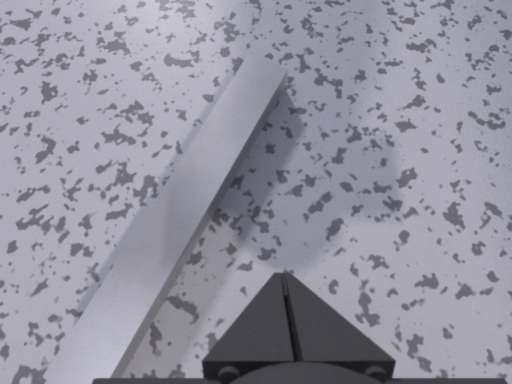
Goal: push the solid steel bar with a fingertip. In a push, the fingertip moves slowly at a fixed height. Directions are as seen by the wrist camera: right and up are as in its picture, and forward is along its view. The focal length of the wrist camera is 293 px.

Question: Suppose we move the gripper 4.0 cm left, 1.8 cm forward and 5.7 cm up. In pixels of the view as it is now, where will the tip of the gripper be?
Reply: [197, 157]

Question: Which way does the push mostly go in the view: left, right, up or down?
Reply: up

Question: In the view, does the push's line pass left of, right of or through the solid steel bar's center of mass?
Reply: Right of it

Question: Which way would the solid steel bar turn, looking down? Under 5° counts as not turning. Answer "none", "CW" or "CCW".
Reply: CCW

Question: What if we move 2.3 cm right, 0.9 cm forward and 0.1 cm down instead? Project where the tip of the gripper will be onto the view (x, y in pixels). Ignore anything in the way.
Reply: [329, 279]
